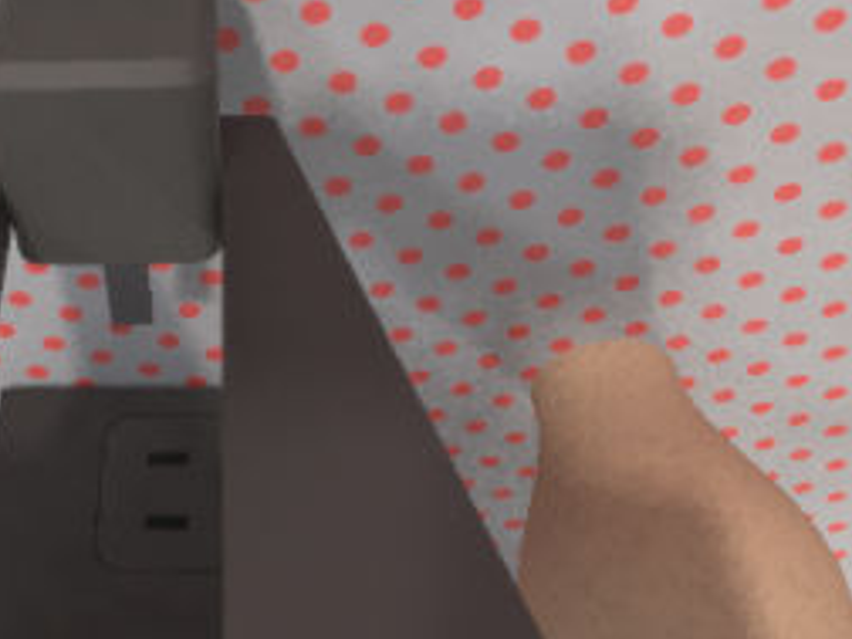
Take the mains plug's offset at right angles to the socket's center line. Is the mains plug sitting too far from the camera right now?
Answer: Yes
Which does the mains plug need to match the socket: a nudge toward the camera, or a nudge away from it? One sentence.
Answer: It needs a nudge toward the camera.
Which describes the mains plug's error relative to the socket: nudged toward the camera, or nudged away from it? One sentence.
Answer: It's nudged away from the camera.
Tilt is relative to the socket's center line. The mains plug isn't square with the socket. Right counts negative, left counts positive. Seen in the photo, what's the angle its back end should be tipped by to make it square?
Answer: -2°
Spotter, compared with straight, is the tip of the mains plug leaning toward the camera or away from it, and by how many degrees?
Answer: Away from the camera, 2°
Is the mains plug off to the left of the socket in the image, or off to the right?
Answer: It's off to the left.
